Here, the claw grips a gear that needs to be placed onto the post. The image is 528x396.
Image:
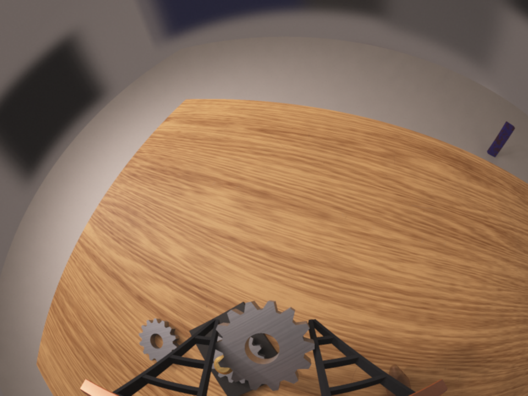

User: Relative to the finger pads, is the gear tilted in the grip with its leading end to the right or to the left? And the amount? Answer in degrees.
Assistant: 10° right
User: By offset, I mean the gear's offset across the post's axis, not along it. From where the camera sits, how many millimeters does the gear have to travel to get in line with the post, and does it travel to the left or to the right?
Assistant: 30.6 mm, to the left
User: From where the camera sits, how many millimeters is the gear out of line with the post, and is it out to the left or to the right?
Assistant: 30.6 mm, to the right
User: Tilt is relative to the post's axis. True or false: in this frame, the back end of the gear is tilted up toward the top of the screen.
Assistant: False
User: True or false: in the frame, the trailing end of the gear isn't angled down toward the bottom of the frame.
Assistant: False
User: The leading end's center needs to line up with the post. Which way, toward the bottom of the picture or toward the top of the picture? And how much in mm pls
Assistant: 21.2 mm down
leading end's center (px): (264, 344)
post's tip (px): (222, 365)
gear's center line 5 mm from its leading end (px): (262, 347)
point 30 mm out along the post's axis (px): (202, 377)
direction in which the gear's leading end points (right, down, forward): [0.17, 0.41, 0.89]
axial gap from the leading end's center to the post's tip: 32.3 mm
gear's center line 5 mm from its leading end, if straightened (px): (263, 346)
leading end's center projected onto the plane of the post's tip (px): (272, 337)
